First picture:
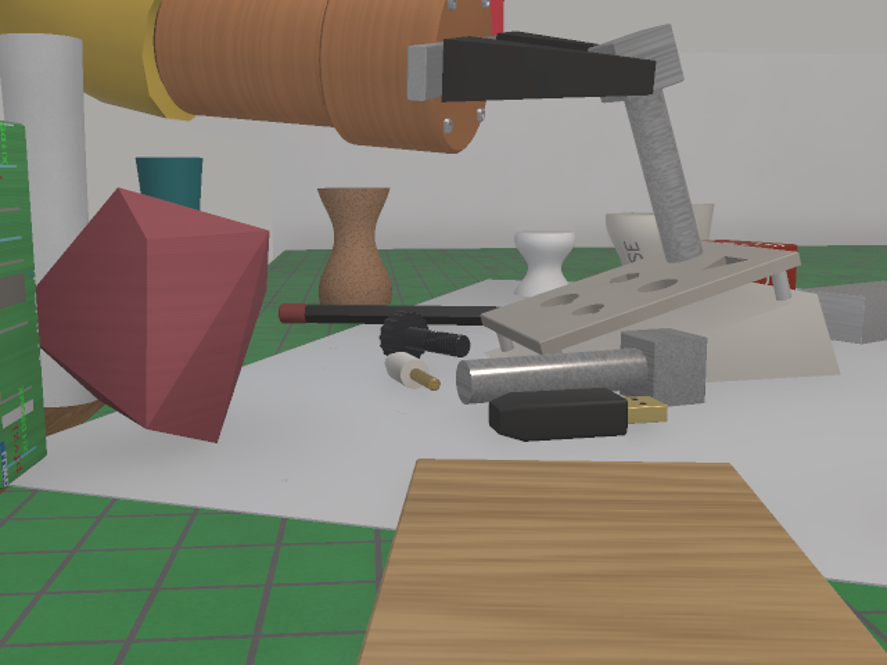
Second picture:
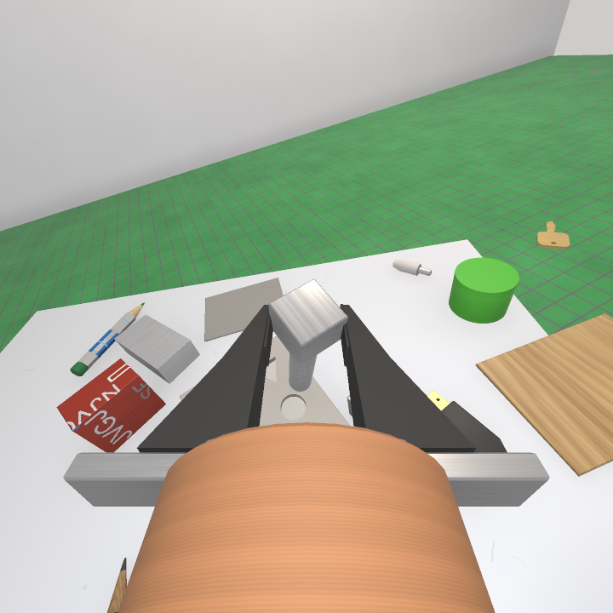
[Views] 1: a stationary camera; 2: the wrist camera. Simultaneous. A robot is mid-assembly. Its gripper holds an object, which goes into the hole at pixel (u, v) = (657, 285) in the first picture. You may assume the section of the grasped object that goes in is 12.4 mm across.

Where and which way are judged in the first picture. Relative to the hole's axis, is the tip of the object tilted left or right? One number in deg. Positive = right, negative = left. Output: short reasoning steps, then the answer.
Tip at (684, 256)
50 mm back along its center line: (647, 110)
If it were straight, that would be at (650, 108)
The difference has a component of 3.5 px left
At about 3.21 px/mm, that's 3.5 / 3.21 = 1.1 mm
Its back end leans asin(1.1 / 50) = 1° that way, so its tip points right
=> 1

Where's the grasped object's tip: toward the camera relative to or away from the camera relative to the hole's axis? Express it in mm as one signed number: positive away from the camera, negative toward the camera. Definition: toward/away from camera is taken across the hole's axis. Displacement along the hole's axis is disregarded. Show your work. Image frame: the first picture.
The first picture: tip at (684, 256), hole at (657, 285)
The second picture: tip at (300, 380), hole at (293, 406)
Let g be the gap along the axis, d the offset away from the first picture's camera, and s the offset to the right in the first picture
s ≈ 11.0 mm
In the first picture it looks 7.3 mm out along the axis: 0.97 g + 0.22 d = 7.3
In the second picture it looks 5.6 mm across the axis (right is positive): -1.0 d - 0.03 s = 5.6
Solving: g = 8.9 mm, d = -5.9 mm
=> -5.9

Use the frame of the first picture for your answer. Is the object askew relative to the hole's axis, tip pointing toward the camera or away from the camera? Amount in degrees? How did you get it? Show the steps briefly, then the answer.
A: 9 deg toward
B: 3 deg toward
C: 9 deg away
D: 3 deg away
If it were straight, the object would be seen about 78° from end-on
It's seen about 75° from end-on
Its back end leans 78 - 75 = 3° toward the camera, so its tip points away from the camera
=> D
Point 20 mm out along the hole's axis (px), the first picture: (644, 229)
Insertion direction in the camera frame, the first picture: [0.28, 0.94, 0.21]
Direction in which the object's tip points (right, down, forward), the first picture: [0.31, 0.92, 0.26]
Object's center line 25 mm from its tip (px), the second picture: (302, 363)
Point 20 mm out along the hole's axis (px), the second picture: (291, 395)
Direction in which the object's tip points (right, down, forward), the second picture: [-0.06, 0.54, 0.84]
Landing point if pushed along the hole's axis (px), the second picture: (300, 385)
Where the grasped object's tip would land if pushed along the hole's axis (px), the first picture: (690, 281)

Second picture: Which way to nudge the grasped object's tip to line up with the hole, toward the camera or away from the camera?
Toward

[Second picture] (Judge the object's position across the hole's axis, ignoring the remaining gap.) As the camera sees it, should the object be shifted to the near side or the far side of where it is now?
the near side
